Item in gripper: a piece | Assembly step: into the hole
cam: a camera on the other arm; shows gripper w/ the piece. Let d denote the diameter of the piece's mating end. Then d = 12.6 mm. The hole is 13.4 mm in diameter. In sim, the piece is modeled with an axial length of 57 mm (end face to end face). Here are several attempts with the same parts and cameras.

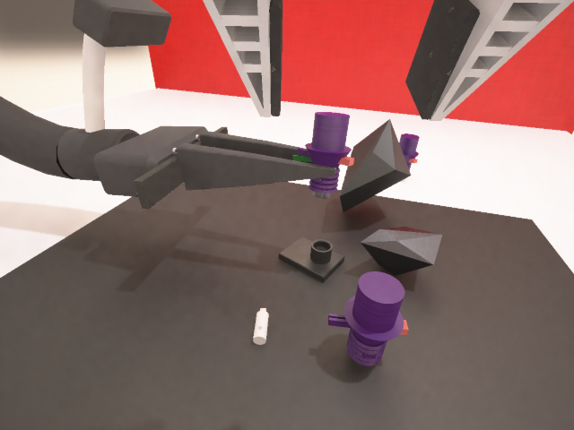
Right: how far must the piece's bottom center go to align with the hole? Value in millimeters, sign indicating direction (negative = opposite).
+4.2
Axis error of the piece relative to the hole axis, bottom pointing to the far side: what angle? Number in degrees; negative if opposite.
-5.9
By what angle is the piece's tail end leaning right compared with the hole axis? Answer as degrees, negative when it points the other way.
+1.0
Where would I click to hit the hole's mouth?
[321, 245]

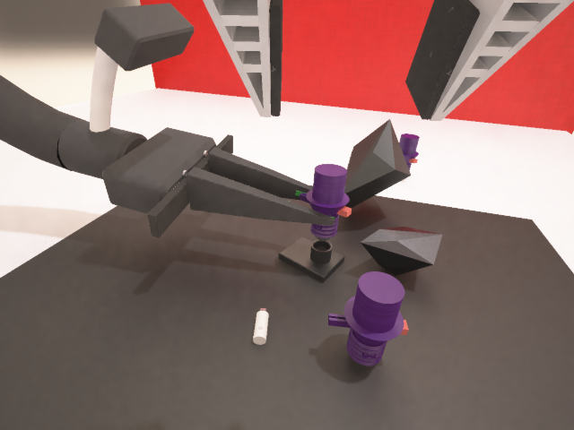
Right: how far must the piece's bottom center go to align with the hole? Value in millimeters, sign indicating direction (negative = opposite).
+0.1
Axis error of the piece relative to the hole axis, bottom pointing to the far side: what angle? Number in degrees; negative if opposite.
0.0
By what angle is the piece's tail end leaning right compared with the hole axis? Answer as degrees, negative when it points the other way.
+0.1
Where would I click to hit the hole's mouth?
[321, 245]

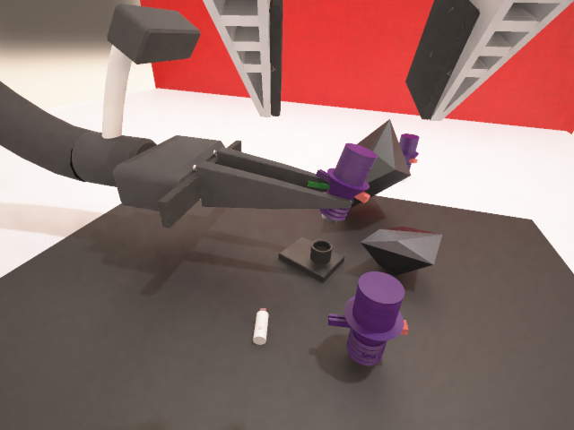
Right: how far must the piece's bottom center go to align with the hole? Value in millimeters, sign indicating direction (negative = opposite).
-3.4
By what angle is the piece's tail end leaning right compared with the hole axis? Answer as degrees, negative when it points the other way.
+15.3
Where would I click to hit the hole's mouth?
[321, 245]

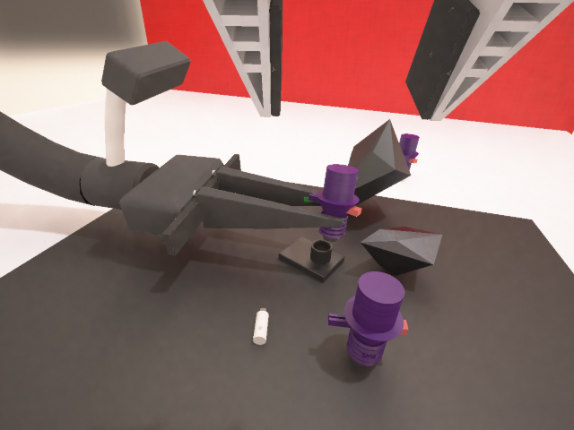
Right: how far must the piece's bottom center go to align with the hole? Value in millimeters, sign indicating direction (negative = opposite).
-6.0
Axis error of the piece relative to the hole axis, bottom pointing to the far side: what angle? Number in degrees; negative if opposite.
-6.1
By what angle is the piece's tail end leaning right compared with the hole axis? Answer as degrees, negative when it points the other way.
+2.1
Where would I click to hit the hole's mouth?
[321, 245]

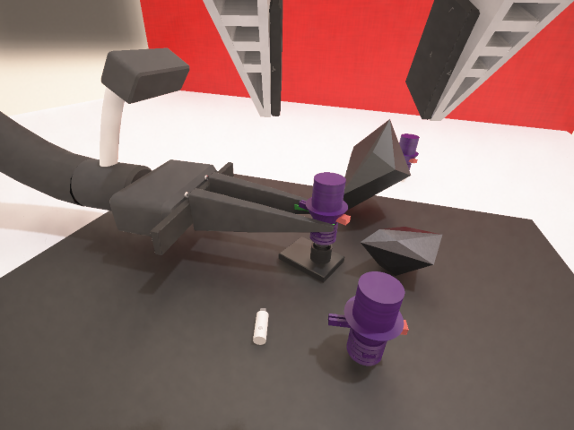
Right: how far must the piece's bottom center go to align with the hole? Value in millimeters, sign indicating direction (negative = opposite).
0.0
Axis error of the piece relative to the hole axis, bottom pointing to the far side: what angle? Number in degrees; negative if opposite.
0.0
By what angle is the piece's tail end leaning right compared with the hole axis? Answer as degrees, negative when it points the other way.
0.0
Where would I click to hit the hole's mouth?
[321, 245]

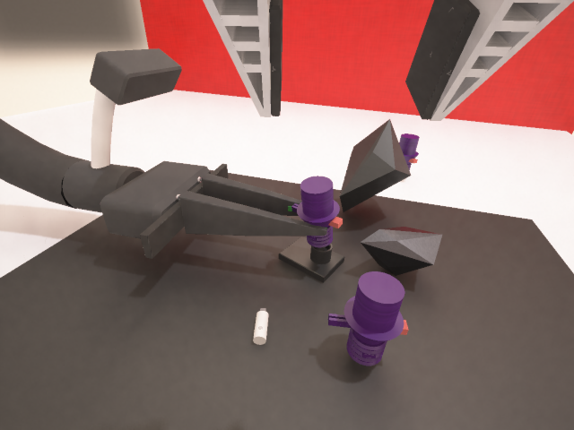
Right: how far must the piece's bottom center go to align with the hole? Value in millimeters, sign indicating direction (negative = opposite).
+1.6
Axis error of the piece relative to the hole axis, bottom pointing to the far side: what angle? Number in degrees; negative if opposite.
+8.5
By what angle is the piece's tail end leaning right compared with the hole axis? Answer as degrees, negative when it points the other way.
-7.0
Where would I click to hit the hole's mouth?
[321, 245]

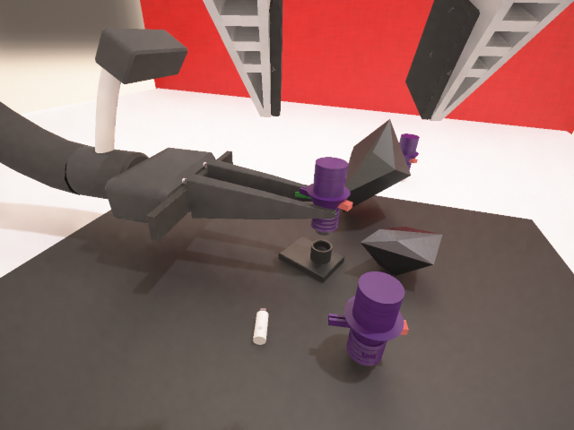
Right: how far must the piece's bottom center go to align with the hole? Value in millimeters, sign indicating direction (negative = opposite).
+0.2
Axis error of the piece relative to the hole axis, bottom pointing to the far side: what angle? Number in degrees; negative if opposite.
0.0
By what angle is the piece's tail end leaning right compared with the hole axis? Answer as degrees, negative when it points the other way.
+0.3
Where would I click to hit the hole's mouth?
[321, 245]

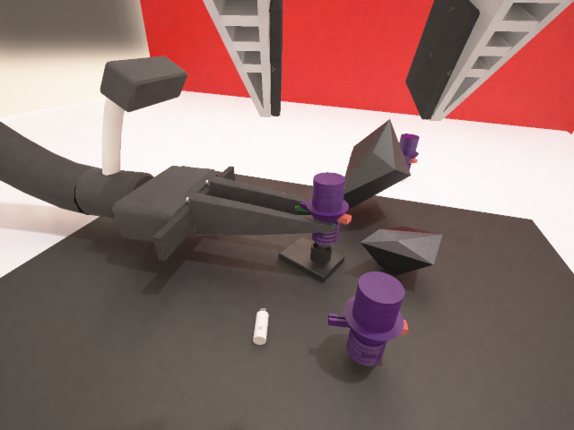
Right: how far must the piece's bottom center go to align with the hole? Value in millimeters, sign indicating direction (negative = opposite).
-2.0
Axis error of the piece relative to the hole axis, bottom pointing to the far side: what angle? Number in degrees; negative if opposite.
-0.1
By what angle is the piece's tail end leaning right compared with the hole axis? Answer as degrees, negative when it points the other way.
-2.3
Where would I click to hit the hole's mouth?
[321, 245]
